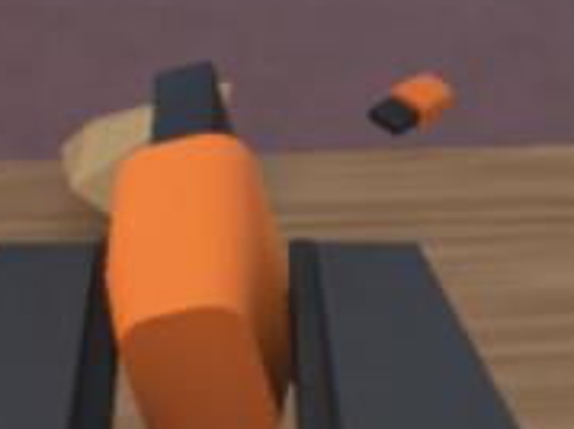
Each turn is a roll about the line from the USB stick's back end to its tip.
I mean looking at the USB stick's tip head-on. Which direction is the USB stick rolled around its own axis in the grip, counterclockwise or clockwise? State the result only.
Clockwise
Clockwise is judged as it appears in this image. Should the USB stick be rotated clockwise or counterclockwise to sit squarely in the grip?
Clockwise
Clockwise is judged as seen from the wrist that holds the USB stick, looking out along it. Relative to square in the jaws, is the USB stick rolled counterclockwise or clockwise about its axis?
Counterclockwise
